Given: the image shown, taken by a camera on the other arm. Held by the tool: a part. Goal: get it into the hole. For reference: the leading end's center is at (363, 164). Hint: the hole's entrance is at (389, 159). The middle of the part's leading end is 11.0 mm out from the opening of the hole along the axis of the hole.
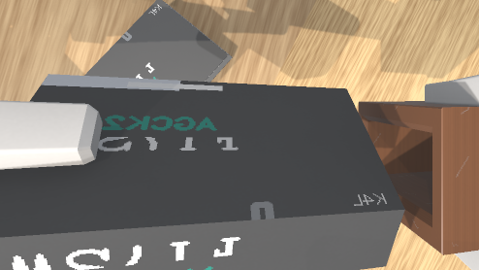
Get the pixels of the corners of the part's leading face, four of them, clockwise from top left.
(346, 88), (405, 209), (386, 266), (336, 135)

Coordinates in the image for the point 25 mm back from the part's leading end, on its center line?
(281, 166)

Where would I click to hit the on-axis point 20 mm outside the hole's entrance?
(330, 162)

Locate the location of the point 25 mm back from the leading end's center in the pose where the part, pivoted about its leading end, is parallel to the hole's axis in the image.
(280, 169)

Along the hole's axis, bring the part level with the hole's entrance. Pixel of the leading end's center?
(396, 162)

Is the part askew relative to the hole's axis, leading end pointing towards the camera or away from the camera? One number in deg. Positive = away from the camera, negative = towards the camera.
3

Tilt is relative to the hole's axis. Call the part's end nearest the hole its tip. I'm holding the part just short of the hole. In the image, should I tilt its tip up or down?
Up

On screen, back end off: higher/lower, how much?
Higher, 2°

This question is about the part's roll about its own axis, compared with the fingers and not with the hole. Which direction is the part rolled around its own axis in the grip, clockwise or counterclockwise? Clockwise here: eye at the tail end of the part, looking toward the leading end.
counterclockwise

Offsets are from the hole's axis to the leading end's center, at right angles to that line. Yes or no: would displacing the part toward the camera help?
No

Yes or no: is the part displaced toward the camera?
Yes

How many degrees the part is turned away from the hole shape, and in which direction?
30° clockwise

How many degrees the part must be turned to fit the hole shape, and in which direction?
30° counterclockwise
